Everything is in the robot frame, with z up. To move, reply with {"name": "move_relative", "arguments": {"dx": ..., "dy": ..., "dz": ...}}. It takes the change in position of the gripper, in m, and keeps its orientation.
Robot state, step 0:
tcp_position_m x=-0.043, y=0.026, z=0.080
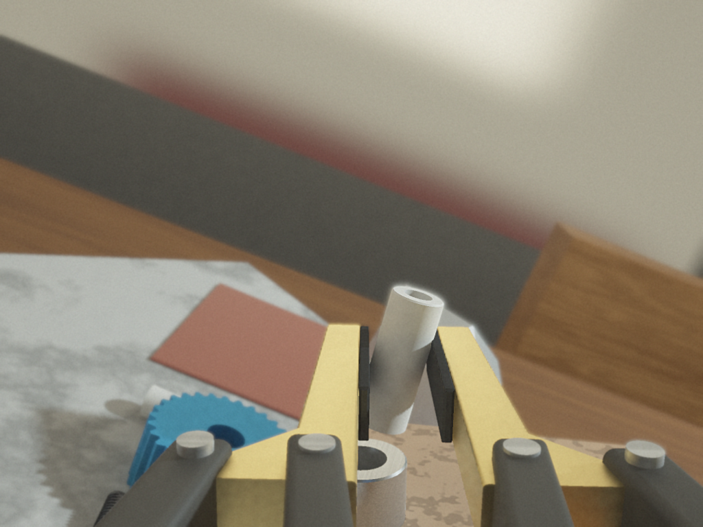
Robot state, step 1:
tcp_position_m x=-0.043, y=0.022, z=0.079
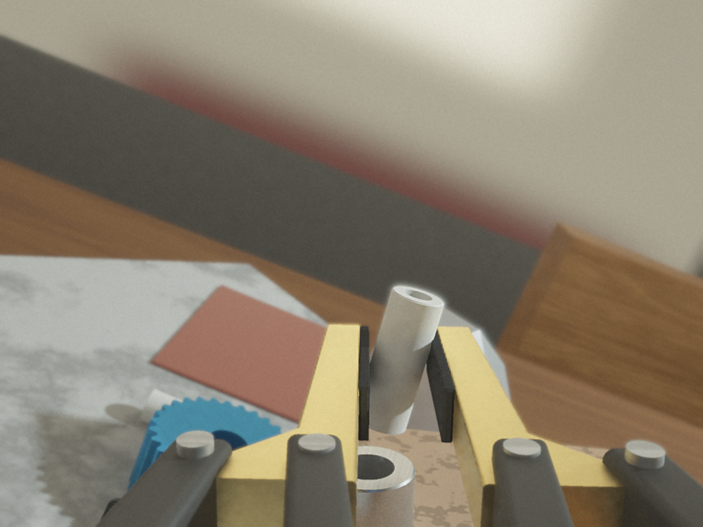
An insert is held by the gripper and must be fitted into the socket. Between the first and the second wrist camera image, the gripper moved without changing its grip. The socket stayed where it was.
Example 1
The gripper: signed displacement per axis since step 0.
x=0.000, y=-0.004, z=-0.001
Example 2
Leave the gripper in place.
{"name": "move_relative", "arguments": {"dx": 0.000, "dy": 0.000, "dz": 0.000}}
